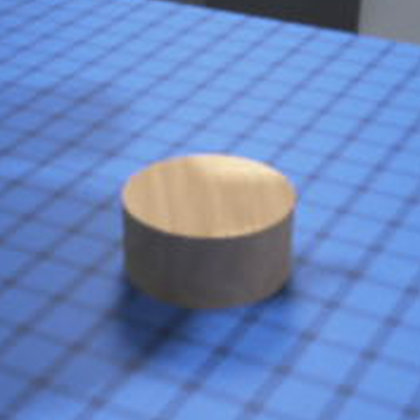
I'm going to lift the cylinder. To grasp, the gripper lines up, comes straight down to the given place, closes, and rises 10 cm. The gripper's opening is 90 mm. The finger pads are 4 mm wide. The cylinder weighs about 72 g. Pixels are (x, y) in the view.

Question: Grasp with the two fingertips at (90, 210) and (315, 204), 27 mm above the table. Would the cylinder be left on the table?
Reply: No
